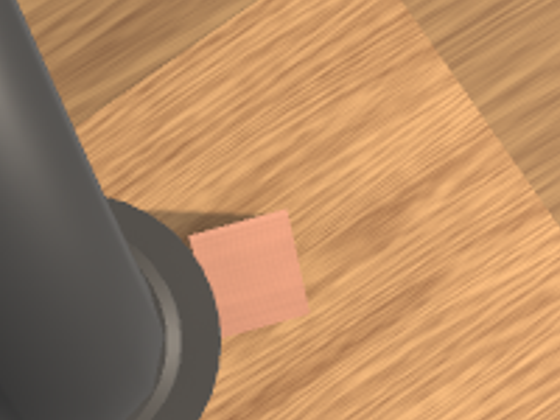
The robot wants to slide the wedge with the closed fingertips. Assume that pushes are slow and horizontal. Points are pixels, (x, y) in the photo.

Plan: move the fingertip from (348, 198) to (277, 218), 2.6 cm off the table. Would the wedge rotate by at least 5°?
Yes
